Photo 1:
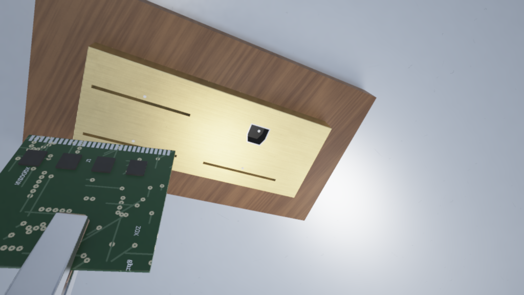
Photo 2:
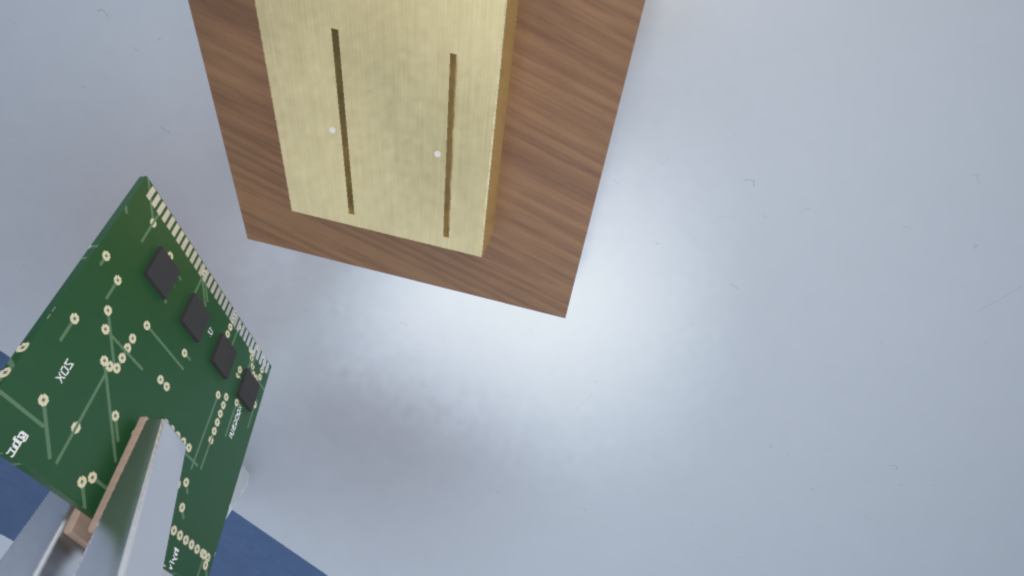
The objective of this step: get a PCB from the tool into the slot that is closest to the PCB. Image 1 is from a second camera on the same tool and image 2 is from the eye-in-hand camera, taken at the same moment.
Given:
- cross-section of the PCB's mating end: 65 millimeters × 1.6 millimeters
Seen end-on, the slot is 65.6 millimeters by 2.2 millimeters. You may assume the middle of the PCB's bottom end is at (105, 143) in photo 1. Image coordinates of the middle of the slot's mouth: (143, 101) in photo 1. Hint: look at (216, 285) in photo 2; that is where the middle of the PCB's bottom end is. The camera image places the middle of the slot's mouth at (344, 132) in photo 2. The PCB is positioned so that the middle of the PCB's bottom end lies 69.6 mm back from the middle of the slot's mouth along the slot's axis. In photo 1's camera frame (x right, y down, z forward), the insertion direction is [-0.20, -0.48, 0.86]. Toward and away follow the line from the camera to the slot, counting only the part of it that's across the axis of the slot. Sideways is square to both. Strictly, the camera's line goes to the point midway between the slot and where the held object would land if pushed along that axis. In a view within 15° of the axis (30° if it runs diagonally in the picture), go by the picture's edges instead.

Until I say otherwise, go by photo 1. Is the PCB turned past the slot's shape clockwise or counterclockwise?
counterclockwise

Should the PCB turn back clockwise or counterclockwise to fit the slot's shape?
clockwise

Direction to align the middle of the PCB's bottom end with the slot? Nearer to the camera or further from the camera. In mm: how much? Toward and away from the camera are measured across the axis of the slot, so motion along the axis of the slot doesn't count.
further, 0.1 mm

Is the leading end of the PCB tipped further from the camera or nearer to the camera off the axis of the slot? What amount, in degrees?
nearer, 17°

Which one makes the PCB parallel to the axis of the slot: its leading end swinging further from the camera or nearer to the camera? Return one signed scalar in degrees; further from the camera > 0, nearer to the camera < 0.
17
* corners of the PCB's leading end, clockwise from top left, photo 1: (32, 134), (173, 150), (173, 152), (33, 137)
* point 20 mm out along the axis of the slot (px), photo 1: (138, 112)
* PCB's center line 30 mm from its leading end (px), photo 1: (82, 194)
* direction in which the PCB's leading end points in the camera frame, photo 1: [-0.06, -0.70, 0.71]
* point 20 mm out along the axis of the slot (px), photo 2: (314, 162)
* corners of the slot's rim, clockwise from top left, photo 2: (331, 30), (338, 31), (354, 213), (348, 212)
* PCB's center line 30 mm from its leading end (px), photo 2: (172, 384)
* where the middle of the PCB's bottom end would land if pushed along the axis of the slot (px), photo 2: (342, 153)
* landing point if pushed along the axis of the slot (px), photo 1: (131, 96)

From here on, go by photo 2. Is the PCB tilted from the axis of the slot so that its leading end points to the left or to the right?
left
